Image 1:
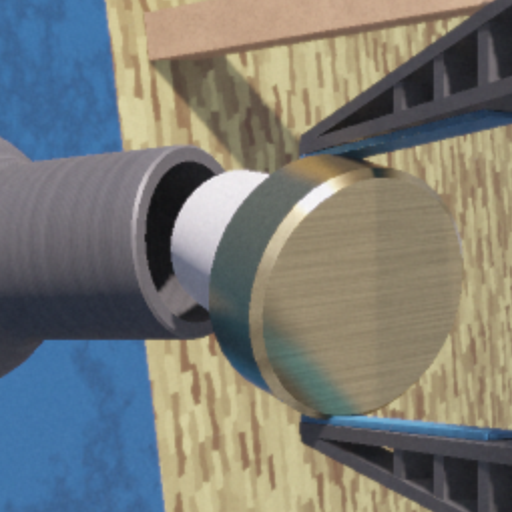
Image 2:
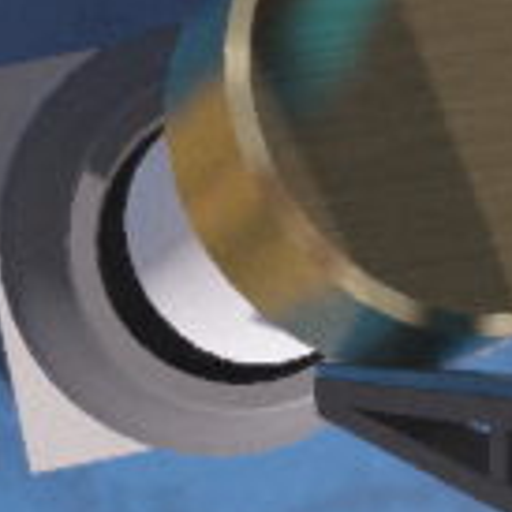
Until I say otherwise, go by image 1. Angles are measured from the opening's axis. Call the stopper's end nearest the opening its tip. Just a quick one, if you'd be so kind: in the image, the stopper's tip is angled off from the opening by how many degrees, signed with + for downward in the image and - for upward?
-15°

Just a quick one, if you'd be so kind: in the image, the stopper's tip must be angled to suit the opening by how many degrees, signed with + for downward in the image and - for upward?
+15°

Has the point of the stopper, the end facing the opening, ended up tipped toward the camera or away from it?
Away from it

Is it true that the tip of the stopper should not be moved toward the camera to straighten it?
No

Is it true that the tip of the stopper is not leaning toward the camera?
Yes
